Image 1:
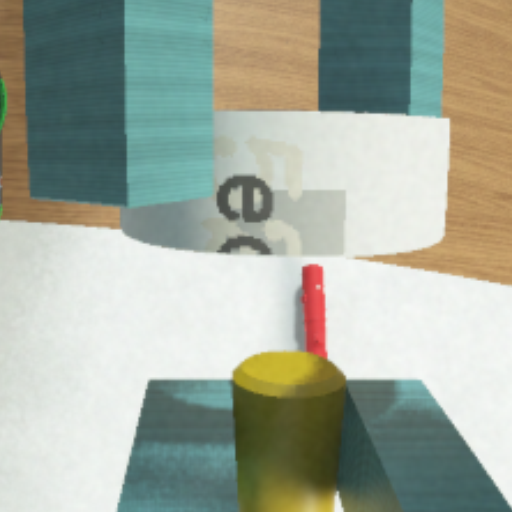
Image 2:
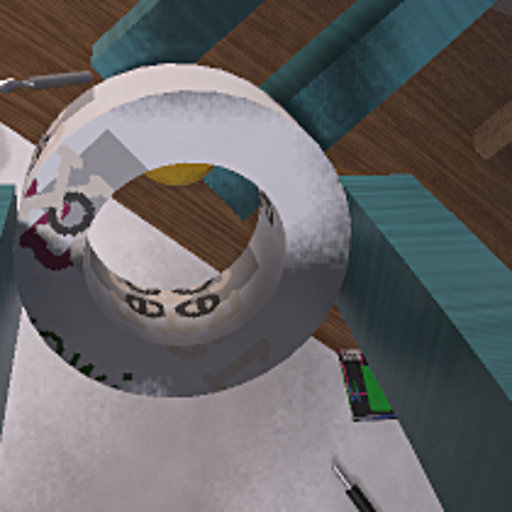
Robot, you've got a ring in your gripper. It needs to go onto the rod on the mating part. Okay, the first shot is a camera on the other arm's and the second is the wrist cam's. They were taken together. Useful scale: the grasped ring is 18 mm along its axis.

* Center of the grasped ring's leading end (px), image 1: [282, 224]
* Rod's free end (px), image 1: [289, 366]
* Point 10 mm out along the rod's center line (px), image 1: [291, 306]
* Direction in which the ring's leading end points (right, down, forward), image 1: [0.01, 0.90, 0.43]
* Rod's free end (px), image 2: [178, 144]
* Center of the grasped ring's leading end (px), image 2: [172, 211]
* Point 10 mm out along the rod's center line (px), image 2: [184, 160]
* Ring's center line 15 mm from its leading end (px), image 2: [183, 250]
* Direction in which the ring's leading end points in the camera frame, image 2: [-0.04, -0.41, 0.91]
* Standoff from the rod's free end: 22 mm
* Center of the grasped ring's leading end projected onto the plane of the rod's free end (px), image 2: [161, 167]
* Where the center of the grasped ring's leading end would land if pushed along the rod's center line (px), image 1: [278, 354]
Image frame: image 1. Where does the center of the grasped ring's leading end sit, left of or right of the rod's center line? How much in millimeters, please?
Left, 2 mm
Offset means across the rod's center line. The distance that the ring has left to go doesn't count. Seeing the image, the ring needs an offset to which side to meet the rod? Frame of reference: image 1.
The right
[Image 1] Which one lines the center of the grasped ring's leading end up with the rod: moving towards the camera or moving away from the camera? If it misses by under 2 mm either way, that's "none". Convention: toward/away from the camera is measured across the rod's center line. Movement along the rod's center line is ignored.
Towards
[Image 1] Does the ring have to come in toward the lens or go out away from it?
in
